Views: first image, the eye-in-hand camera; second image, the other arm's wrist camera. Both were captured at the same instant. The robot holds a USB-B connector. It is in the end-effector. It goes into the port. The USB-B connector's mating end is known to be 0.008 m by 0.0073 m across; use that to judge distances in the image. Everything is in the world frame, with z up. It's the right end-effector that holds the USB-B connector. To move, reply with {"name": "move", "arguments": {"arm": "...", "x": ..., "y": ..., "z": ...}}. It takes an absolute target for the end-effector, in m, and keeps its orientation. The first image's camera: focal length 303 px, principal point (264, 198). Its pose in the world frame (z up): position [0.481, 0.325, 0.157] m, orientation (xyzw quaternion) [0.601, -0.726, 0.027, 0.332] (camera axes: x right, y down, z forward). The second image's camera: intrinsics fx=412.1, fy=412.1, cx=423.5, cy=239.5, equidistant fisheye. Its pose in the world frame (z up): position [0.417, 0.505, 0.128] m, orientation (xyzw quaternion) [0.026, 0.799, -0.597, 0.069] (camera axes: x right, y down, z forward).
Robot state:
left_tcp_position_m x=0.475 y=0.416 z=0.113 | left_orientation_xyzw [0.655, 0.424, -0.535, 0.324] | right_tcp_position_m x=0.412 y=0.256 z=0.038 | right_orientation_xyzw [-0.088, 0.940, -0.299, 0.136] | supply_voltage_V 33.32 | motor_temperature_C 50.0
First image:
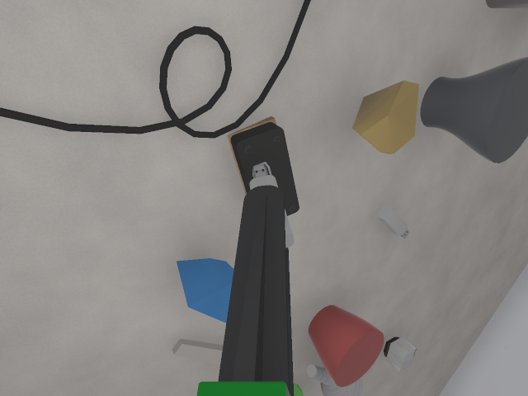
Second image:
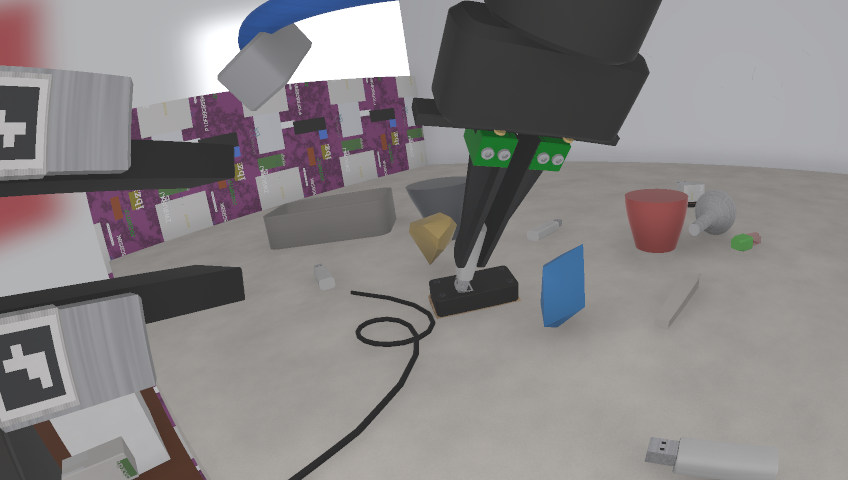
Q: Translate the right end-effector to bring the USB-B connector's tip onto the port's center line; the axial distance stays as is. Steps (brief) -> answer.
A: Now at x=0.412 y=0.256 z=0.038
Move by x=-0.003 y=-0.002 z=0.000
x: 0.412 - 0.003 = 0.409
y: 0.256 - 0.002 = 0.254
z: 0.038 + 0.000 = 0.038
Answer: {"name": "move", "arguments": {"arm": "right", "x": 0.409, "y": 0.254, "z": 0.038}}
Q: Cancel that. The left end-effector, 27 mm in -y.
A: {"name": "move", "arguments": {"arm": "left", "x": 0.475, "y": 0.389, "z": 0.113}}
